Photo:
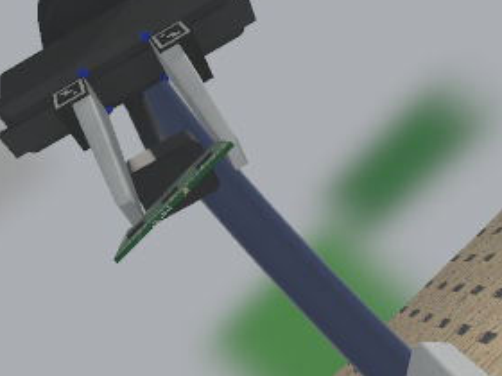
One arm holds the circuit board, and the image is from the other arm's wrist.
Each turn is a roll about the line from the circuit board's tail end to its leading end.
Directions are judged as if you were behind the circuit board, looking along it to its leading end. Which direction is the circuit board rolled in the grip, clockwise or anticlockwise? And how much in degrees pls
16.0° clockwise

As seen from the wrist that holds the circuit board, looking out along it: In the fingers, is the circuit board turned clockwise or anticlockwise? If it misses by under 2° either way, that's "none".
Clockwise

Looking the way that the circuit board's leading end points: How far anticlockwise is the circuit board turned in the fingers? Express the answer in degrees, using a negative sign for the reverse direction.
-16.0

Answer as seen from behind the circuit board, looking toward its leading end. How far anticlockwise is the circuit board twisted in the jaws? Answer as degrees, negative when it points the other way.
-16.0
